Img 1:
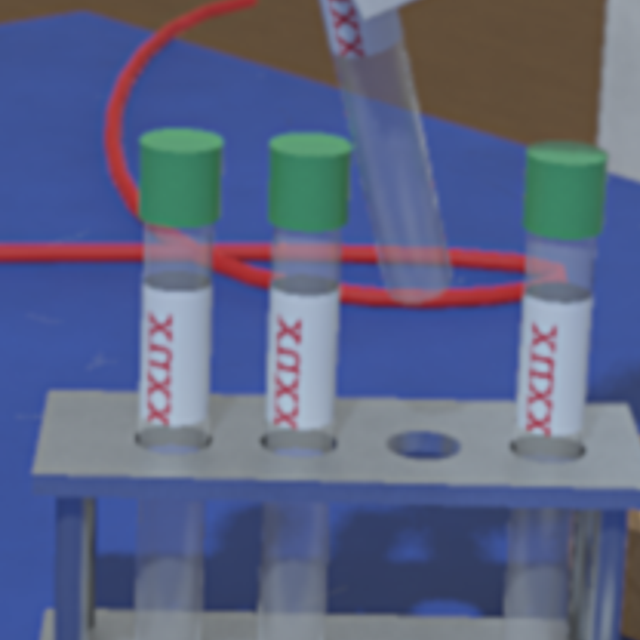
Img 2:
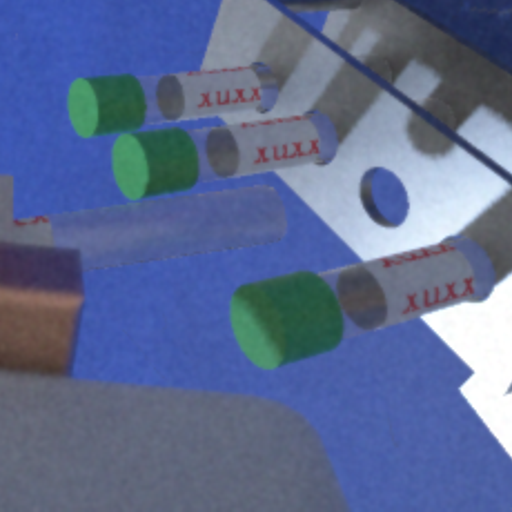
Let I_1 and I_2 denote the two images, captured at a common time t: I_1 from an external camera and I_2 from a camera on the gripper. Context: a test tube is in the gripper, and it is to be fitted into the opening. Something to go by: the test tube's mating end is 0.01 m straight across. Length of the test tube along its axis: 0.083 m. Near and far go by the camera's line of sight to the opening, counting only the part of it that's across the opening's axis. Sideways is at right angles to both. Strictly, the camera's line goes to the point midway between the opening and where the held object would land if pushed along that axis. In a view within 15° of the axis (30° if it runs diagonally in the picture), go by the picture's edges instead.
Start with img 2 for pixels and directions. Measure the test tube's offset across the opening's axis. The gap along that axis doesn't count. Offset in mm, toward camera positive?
-2 mm
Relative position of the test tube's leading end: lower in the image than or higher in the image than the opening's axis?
Higher
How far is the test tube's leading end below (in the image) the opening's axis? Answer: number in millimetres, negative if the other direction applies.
-1
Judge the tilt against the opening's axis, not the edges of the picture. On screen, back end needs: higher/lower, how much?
Lower, 3°
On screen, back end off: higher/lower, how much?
Higher, 3°
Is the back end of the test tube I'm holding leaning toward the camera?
No.
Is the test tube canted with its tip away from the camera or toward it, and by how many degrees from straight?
Tip toward the camera, 18°
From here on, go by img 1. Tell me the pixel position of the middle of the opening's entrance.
(423, 445)
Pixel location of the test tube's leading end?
(419, 286)
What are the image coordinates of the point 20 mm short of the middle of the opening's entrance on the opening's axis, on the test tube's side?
(430, 318)
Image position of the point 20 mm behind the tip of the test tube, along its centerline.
(394, 168)
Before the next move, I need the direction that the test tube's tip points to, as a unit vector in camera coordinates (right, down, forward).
[0.19, 0.87, 0.45]
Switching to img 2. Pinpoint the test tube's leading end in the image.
(275, 212)
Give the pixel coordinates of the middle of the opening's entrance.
(383, 197)
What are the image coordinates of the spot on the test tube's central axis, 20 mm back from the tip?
(167, 228)
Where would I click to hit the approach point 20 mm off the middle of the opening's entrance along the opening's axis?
(304, 213)
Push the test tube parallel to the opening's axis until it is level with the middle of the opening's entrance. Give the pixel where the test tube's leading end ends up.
(375, 192)
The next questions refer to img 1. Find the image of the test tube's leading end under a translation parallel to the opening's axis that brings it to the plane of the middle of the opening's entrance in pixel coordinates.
(411, 445)
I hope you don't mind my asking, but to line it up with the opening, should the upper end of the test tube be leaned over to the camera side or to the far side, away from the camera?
Far side
